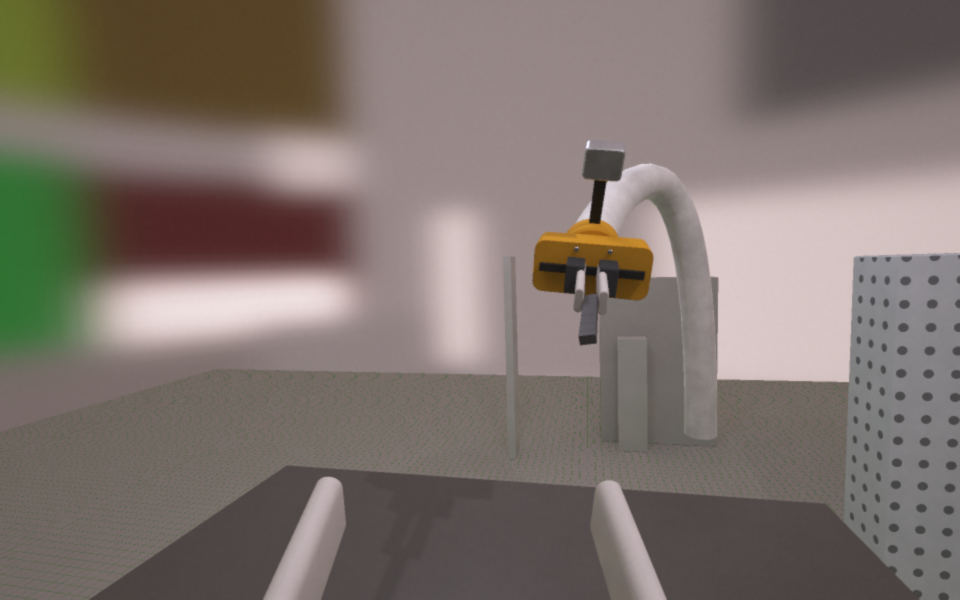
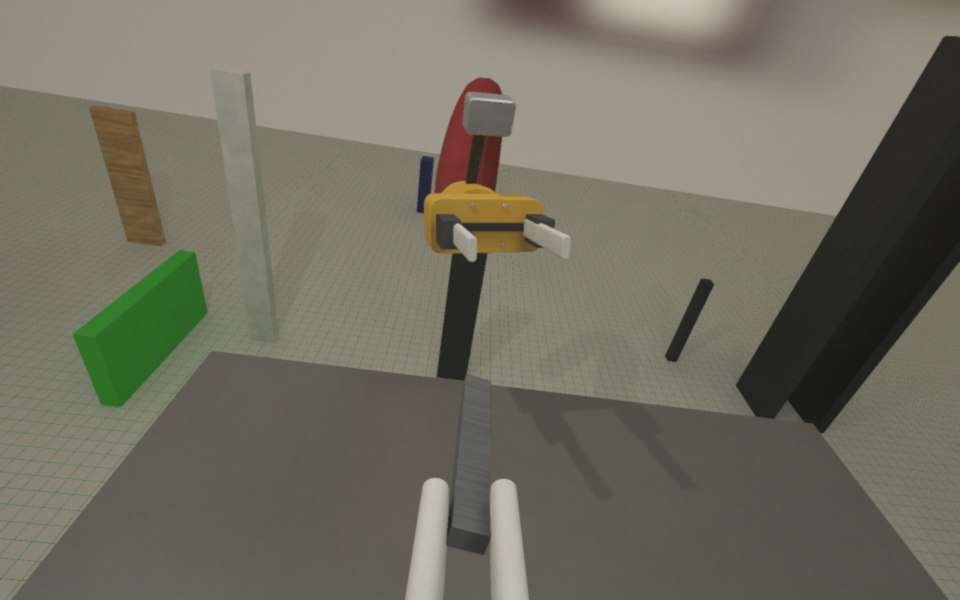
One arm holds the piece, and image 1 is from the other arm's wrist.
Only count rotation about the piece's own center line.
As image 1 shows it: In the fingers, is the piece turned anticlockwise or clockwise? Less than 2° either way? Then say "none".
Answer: Anticlockwise
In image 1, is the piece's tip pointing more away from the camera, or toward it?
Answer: Toward
